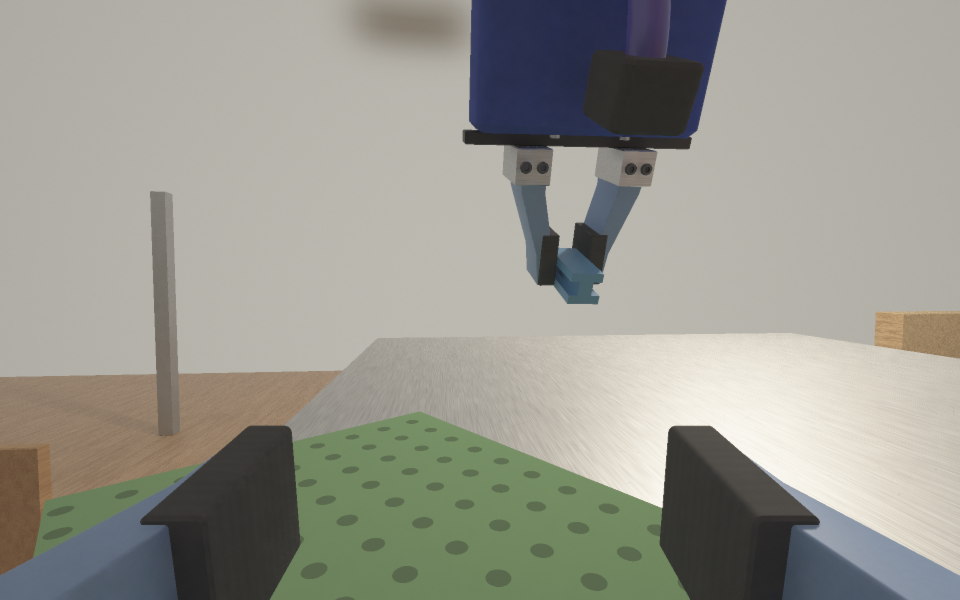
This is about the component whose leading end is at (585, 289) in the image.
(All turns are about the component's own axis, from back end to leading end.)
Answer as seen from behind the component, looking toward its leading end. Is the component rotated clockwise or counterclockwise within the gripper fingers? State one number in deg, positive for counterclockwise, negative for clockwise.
3
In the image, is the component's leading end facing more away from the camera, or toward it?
Toward
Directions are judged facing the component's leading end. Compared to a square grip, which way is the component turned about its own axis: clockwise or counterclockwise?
Clockwise
